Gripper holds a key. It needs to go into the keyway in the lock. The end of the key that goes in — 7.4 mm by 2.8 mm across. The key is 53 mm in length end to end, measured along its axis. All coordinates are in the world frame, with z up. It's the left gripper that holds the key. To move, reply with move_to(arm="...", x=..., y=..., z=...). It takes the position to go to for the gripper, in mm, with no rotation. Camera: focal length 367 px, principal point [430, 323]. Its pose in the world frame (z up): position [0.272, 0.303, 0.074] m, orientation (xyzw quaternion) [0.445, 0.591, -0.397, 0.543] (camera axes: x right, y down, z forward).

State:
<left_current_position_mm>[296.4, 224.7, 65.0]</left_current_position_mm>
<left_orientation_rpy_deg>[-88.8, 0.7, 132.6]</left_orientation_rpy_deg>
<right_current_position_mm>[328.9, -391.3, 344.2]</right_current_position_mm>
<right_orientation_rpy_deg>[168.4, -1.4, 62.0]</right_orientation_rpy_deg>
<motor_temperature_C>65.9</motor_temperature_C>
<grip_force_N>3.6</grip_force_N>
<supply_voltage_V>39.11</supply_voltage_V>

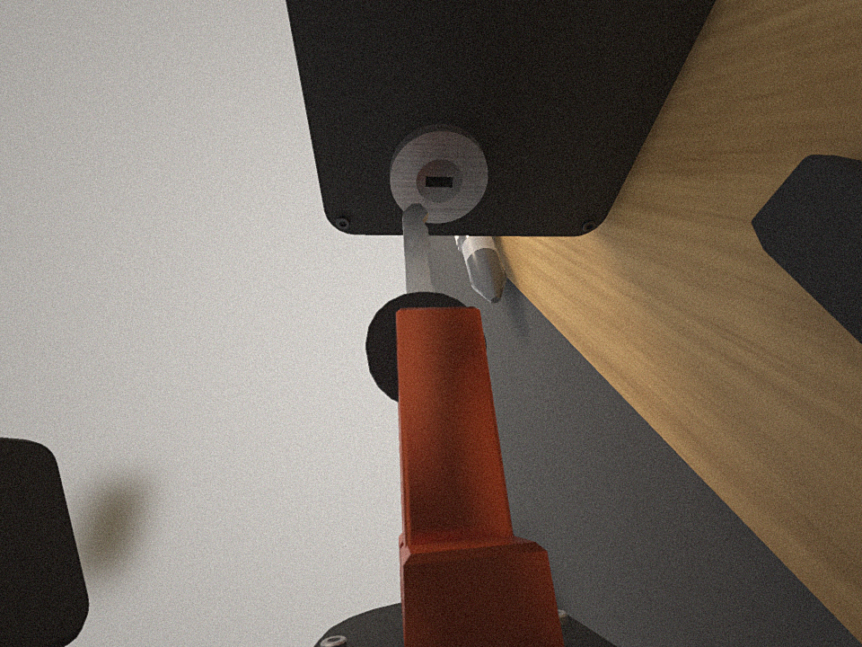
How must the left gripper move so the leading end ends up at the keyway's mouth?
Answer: move_to(arm="left", x=289.3, y=214.9, z=57.8)
